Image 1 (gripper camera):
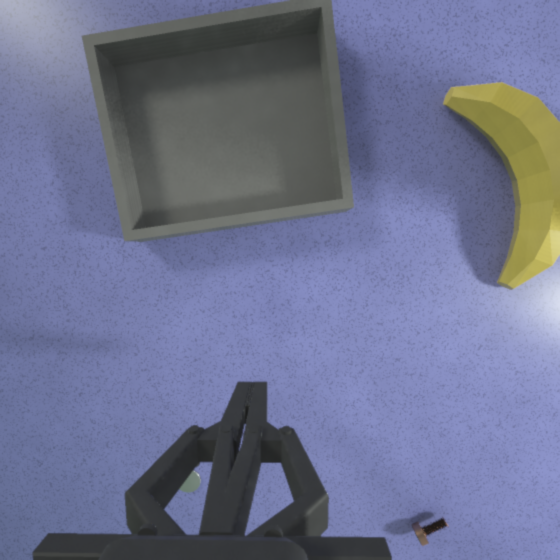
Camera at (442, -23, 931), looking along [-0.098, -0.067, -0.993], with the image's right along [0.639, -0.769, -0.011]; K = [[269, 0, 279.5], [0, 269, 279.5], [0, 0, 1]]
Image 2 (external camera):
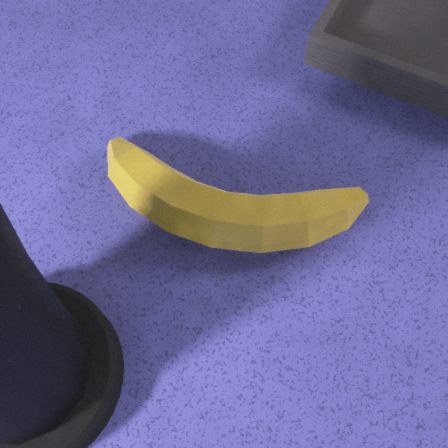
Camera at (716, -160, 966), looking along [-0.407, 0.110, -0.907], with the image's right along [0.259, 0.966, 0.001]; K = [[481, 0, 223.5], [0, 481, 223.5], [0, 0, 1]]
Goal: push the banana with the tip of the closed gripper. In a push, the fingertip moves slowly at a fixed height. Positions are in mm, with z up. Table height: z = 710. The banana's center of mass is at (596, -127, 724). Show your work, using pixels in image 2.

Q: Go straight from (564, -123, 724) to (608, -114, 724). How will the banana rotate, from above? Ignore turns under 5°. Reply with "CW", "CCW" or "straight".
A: Center of mass: (223, 205)
Path: (216, 157) to (251, 217)
Looking along the push, its line passes 10 mm left of the center of mass.
Pushing on the left turns it clockwise.
Answer: CW
